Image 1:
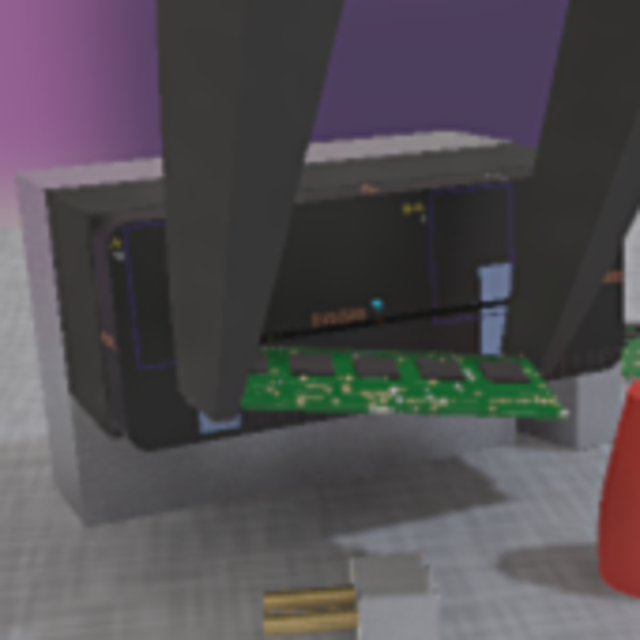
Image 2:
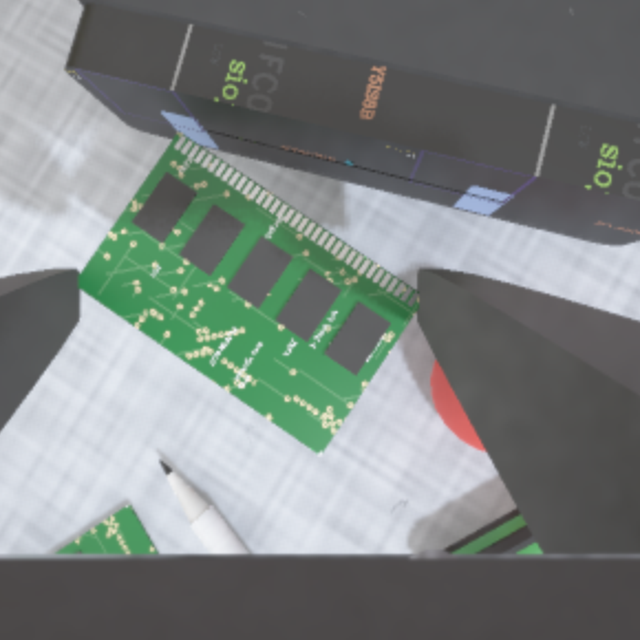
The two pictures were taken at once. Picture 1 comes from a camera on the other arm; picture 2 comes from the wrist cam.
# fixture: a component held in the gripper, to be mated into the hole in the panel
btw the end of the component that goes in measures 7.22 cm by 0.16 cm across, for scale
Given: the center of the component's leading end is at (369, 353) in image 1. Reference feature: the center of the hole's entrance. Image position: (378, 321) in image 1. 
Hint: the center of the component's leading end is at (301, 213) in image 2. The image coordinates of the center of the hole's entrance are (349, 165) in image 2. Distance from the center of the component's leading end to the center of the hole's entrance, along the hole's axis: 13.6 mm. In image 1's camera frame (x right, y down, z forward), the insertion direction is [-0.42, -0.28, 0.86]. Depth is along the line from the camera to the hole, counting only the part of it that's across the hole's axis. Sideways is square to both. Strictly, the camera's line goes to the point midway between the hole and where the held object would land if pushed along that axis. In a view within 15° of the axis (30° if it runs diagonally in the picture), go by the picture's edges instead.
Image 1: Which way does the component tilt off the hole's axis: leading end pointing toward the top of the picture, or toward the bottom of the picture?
up

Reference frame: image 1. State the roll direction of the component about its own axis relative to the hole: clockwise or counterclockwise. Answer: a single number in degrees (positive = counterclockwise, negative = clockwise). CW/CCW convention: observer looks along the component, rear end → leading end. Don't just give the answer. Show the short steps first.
Across its leading end, its midline runs from (216, 347) to (518, 358)
Matched to the hole, that would run from (217, 363) to (518, 343)
So it's rolled about 6° clockwise
So: -6

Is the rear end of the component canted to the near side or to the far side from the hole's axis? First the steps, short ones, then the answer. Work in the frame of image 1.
Leading end at (369, 353)
30 mm back along its center line: (381, 389)
If it were straight, that would be at (427, 384)
The difference has a component of 34.5 px to the near side
At about 4.17 px/mm, that's 34.5 / 4.17 = 8.3 mm
Its rear end leans asin(8.3 / 30) = 16° that way, so its leading end points to the far side
So: near side

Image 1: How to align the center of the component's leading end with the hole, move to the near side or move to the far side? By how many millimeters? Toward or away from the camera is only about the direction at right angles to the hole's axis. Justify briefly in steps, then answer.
Image 1: leading end at (369, 353), hole at (378, 321)
Image 2: leading end at (301, 213), hole at (349, 165)
Let g be the gap along the axis, d the offset away from image 1's camera, and s the offset downward in image 1
s ≈ 7.6 mm
In image 1 it looks 1.2 mm out along the axis: 0.46 g + 0.89 d - 0.02 s = 1.2
In image 2 it looks 14.1 mm out along the axis: 0.98 g + 0.1 d + 0.18 s = 14.1
Solving: g = 13.6 mm, d = -5.5 mm
So: 5.5 mm to the far side
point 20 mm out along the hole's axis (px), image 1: (415, 338)
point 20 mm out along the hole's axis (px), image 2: (328, 245)
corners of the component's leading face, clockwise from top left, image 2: (183, 134), (421, 293), (419, 293), (184, 135)
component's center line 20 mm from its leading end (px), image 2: (254, 281)
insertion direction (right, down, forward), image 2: [0.26, -0.96, 0.10]
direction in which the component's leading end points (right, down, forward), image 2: [0.56, -0.83, 0.05]
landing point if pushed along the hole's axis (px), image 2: (315, 159)
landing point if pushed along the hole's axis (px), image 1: (346, 340)

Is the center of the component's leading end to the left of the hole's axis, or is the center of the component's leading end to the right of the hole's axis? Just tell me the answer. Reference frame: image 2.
left

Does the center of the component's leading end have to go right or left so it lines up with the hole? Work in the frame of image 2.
right
